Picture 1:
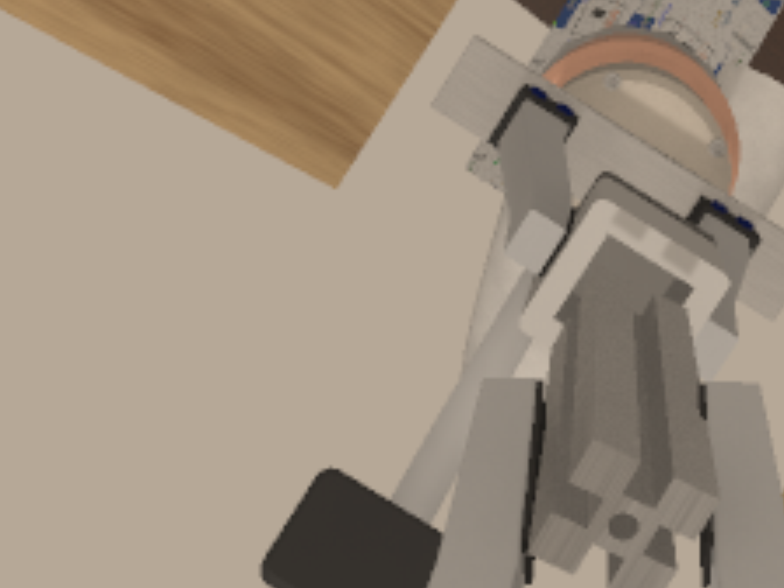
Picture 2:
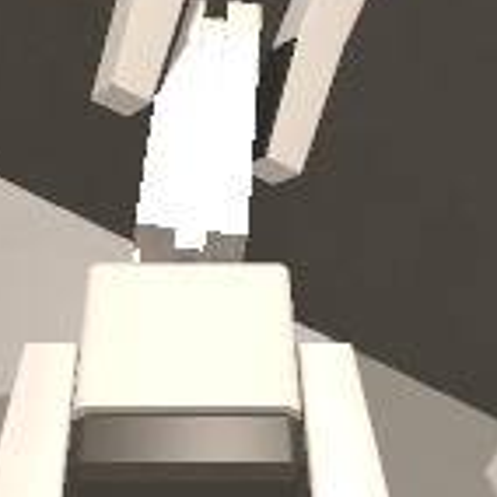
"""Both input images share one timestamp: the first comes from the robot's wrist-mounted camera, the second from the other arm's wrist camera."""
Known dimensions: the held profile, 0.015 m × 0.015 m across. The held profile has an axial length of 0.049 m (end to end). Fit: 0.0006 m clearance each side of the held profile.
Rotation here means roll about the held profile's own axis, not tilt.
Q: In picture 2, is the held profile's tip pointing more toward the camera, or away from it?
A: Toward

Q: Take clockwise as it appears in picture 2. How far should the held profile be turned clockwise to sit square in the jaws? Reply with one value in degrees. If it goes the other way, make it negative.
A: 27

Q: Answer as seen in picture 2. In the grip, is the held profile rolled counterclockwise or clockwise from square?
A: Counterclockwise

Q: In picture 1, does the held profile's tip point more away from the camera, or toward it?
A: Away

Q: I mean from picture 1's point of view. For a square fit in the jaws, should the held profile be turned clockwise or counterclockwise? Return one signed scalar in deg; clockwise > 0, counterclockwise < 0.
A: -27
